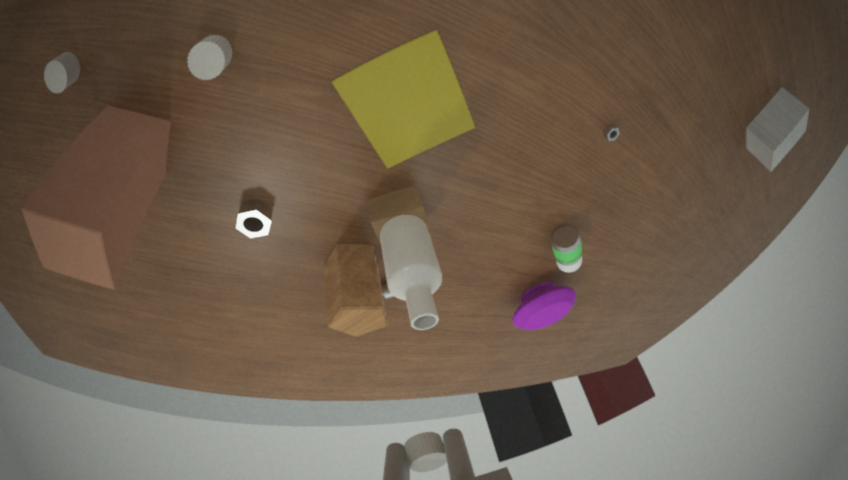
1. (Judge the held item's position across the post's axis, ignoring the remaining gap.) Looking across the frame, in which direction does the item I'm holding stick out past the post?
To the left.

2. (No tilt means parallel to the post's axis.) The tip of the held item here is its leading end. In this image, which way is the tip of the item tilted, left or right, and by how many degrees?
Left, 6 degrees

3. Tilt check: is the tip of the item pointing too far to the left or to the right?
left

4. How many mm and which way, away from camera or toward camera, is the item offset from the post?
30.5 mm away from the camera.

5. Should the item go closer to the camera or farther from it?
Closer

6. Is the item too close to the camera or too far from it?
Too far

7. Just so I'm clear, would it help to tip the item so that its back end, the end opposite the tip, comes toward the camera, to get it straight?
No

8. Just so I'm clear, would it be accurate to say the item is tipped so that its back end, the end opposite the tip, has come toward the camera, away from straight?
Yes

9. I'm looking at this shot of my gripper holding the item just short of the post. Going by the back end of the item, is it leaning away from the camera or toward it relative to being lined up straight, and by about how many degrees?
Toward the camera, 17°
